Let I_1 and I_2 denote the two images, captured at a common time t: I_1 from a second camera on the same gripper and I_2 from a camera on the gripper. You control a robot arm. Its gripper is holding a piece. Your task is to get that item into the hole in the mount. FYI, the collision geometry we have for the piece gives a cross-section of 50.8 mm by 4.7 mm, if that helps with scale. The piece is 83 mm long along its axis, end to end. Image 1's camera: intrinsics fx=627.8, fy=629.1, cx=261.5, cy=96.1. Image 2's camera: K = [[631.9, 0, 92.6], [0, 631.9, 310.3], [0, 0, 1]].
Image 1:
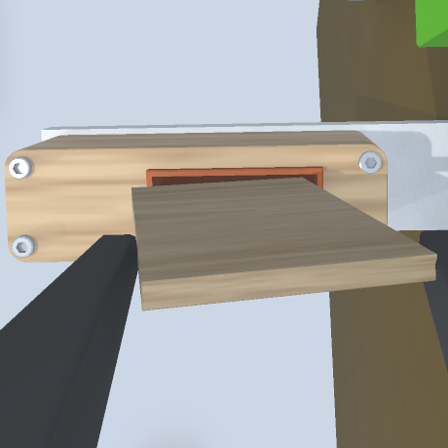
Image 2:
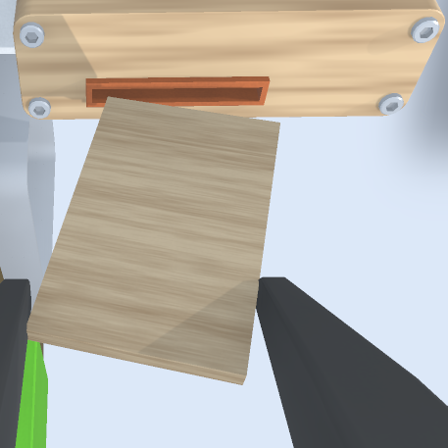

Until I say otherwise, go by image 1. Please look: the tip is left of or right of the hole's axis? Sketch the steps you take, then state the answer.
Tip at [219, 190], hole at [234, 183]
Gap along the axis ≈ 9.2 mm
Pushed straight in, it lands at [222, 183]
Its miss has a component of 12.5 px left
Scale that way ≈ 3.23 px/mm
Offset = 12.5 / 3.23 = 3.9 mm
So: left
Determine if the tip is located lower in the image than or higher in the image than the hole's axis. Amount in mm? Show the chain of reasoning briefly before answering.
Tip at [219, 190], hole at [234, 183]
Gap along the axis ≈ 9.2 mm
Pushed straight in, it lands at [222, 183]
Its miss has a component of 0.4 px down in the image
Scale that way ≈ 3.21 px/mm
Offset = 0.4 / 3.21 = 0.1 mm
So: 0.1 mm lower
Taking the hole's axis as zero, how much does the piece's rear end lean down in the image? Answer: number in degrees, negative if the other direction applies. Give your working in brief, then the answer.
Tip at [219, 190]
50 mm back along its center line: [255, 231]
If it were straight, that would be at [199, 238]
The difference has a component of 5.4 px up in the image
At about 4.56 px/mm, that's 5.4 / 4.56 = 1.2 mm
Its rear end leans asin(1.2 / 50) = 1° that way, so its tip points down in the image
So: -1
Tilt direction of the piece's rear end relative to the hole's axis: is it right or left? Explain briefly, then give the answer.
Tip at [219, 190]
50 mm back along its center line: [255, 231]
If it were straight, that would be at [199, 238]
The difference has a component of 55.5 px right
At about 4.62 px/mm, that's 55.5 / 4.62 = 12.0 mm
Its rear end leans asin(12.0 / 50) = 14° that way, so its tip points left
So: right
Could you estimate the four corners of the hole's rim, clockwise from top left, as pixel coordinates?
[151, 176], [317, 174], [317, 190], [152, 192]
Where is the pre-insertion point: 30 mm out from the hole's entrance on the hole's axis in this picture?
[227, 206]
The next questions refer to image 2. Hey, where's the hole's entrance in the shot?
[176, 95]
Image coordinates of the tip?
[191, 115]
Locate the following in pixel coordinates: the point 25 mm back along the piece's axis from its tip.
[176, 175]
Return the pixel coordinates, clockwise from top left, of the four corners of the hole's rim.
[91, 89], [262, 87], [259, 101], [92, 103]
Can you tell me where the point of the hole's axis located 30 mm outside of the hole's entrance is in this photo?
[183, 165]
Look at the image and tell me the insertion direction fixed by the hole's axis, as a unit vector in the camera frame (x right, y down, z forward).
[0.00, -0.83, 0.55]
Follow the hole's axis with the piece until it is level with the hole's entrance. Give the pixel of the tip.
[189, 95]
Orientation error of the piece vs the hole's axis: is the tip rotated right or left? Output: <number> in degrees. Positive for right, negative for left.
14
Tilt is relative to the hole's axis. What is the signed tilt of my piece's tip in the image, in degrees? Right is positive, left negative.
14°
